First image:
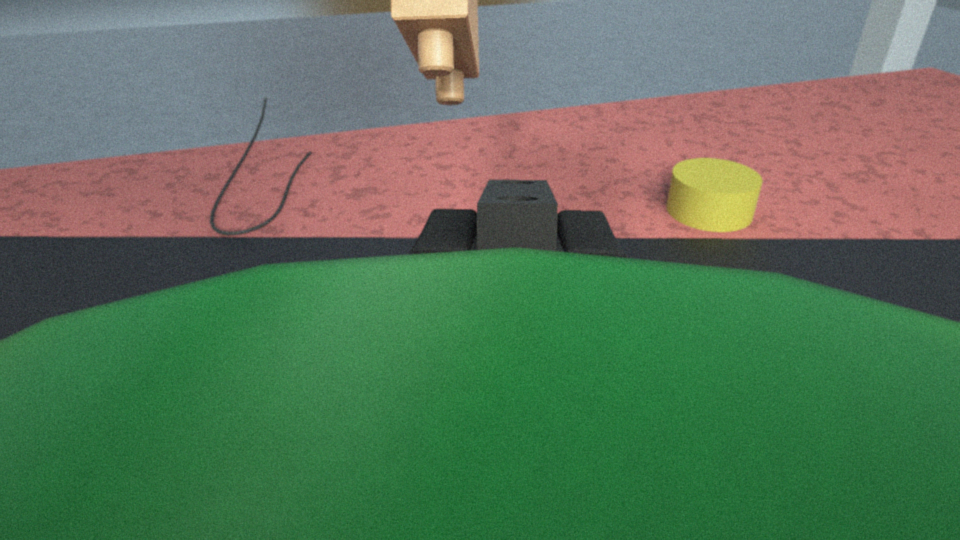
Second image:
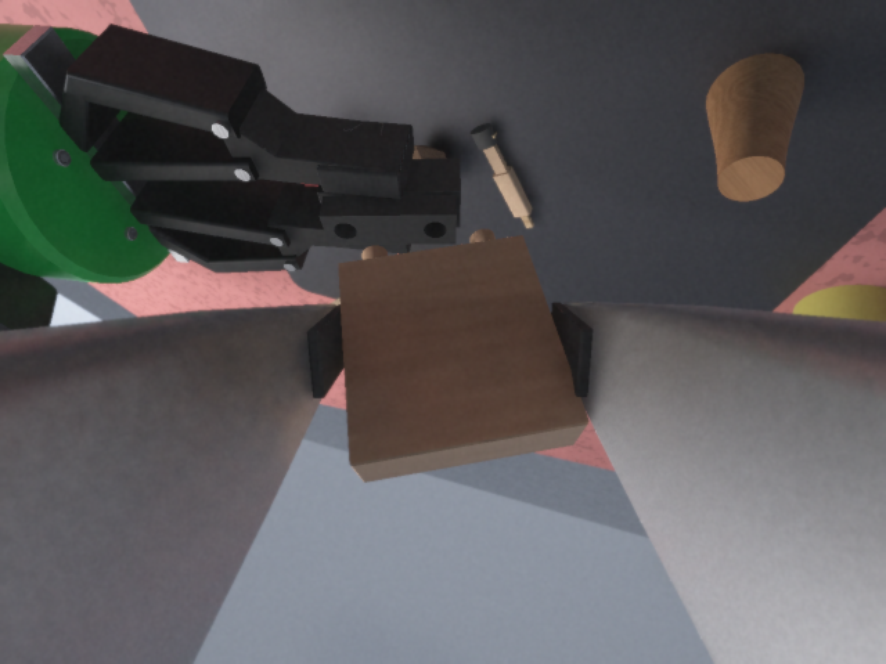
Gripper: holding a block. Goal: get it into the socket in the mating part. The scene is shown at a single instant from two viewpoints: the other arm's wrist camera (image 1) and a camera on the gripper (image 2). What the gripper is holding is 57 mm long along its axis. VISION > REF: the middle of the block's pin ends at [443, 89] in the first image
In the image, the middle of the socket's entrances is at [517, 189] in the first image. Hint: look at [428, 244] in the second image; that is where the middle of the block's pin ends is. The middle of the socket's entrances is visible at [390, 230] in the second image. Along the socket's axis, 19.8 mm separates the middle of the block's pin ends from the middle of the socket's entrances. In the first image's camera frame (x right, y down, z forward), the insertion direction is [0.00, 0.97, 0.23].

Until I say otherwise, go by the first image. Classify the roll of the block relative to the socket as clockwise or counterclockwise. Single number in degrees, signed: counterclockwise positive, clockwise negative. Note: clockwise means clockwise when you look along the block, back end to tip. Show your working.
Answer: Across its tip, its midline runs from [428, 90] to [459, 89]
Matched to the socket, that would run from [429, 90] to [458, 89]
So it's rolled about 1° counterclockwise
So: 1
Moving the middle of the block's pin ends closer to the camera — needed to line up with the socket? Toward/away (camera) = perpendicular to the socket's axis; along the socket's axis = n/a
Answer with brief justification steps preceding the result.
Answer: The first image: tip at [443, 89], socket at [517, 189]
The second image: tip at [428, 244], socket at [390, 230]
Let g be the gap along the axis, d the offset away from the first image's camera, and s the offset to the right in the first image
s ≈ -15.3 mm
In the first image it looks 21.1 mm out along the axis: 0.99 g + 0.11 d + 0.01 s = 21.1
In the second image it looks 10.3 mm across the axis (right is positive): 0.97 d + 0.23 s = 10.3
Solving: g = 19.9 mm, d = 14.2 mm
So: Yes
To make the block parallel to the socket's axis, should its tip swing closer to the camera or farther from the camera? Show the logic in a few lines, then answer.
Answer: Tip at [443, 89]
10 mm back along its center line: [442, 42]
If it were straight, that would be at [443, 40]
The difference has a component of 1.1 px farther from the camera
At about 0.65 px/mm, that's 1.1 / 0.65 = 1.7 mm
Its back end leans asin(1.7 / 10) = 10° that way, so its tip points closer to the camera
So: Farther
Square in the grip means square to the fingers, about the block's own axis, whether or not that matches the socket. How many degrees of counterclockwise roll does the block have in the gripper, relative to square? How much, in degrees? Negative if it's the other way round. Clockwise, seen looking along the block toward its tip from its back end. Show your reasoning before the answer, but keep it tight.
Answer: Across its tip, its midline runs from [428, 90] to [459, 89]
Square in the fingers, that would run from [429, 90] to [458, 89]
So it's rolled about 1° counterclockwise
So: 1
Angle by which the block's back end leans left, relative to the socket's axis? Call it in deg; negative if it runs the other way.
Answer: 1
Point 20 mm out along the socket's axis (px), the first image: [519, 85]
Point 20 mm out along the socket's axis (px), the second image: [386, 281]
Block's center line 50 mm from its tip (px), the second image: [464, 420]
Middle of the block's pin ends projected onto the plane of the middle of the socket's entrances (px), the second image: [429, 191]
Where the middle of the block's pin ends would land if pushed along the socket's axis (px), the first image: [445, 182]
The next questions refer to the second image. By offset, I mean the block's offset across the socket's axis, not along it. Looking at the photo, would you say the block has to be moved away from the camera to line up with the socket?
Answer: Yes
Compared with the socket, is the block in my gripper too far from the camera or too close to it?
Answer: It's too close to the camera.
